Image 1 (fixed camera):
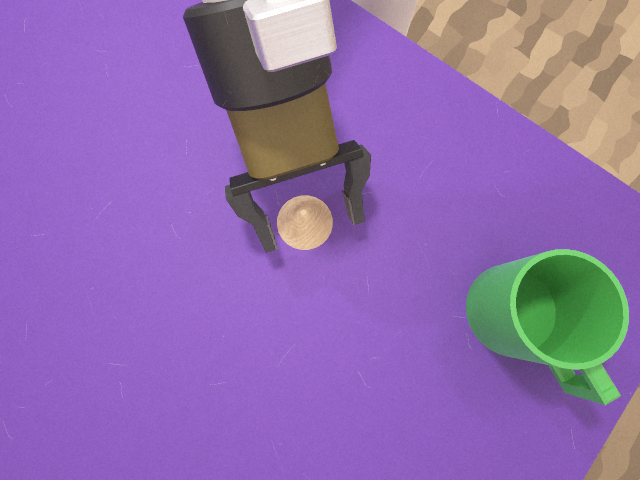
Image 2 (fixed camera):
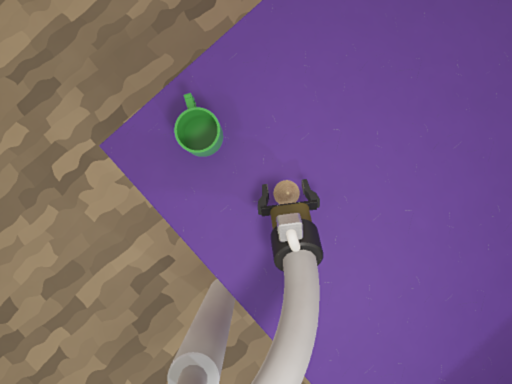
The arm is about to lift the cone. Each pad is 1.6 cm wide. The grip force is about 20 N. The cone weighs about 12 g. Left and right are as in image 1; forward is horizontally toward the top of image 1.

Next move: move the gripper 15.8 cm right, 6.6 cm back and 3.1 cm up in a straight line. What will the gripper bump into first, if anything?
The mug
